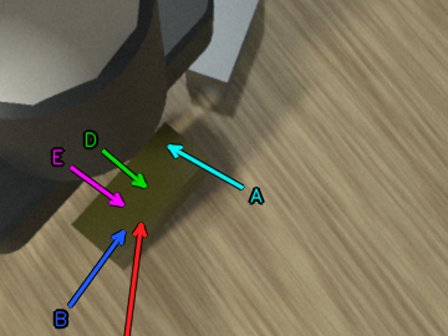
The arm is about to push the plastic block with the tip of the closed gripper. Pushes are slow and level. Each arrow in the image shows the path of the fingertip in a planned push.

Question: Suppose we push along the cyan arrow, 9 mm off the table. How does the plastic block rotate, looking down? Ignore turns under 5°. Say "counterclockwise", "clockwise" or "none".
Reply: counterclockwise
